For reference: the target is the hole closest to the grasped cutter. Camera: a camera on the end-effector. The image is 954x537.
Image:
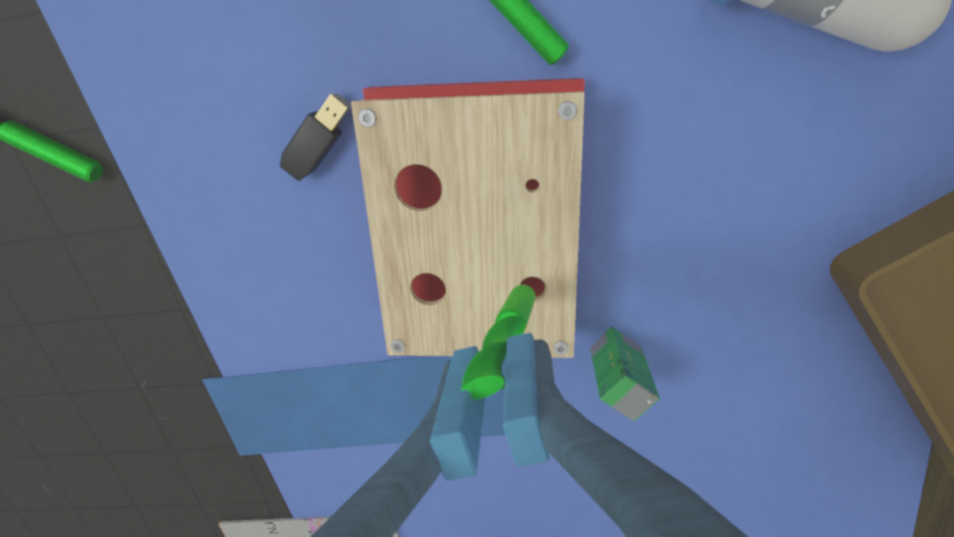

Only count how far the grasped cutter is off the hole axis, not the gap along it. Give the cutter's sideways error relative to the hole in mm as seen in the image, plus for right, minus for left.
-3.8 mm
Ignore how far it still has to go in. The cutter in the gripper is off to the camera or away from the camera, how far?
To the camera, 1.5 mm.
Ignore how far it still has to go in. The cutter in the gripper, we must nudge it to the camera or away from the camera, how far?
Away from the camera, 1.5 mm.
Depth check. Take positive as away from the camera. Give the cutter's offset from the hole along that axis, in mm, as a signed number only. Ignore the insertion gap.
-1.5
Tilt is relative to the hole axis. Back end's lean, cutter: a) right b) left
b
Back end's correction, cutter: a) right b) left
a
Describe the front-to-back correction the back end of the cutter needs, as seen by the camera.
Leaning away from the camera
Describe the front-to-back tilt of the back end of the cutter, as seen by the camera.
Leaning toward the camera
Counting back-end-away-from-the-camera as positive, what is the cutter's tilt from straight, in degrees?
-16 degrees
